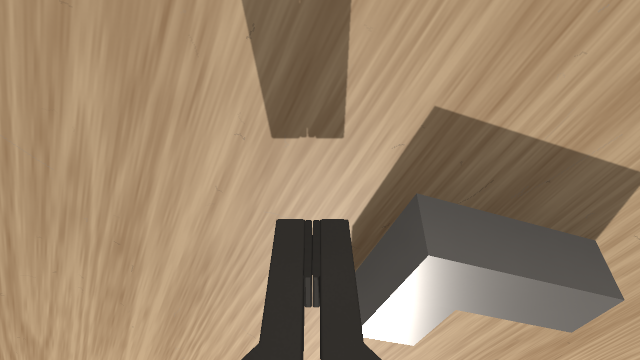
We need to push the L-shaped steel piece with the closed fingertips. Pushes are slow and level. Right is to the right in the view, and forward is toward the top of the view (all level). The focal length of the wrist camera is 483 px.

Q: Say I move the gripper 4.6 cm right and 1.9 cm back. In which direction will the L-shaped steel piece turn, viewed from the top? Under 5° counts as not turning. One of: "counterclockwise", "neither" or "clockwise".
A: clockwise

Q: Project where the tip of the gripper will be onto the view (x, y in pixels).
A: (450, 271)

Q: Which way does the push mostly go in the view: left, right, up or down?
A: right

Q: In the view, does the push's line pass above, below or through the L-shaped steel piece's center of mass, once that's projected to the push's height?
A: Above it

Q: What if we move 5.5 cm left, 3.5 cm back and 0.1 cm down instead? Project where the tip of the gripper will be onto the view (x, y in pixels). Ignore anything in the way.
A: (161, 293)

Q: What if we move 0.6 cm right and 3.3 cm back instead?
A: (330, 292)

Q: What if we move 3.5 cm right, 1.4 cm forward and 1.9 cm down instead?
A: (423, 159)

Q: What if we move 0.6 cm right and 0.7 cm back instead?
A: (331, 250)
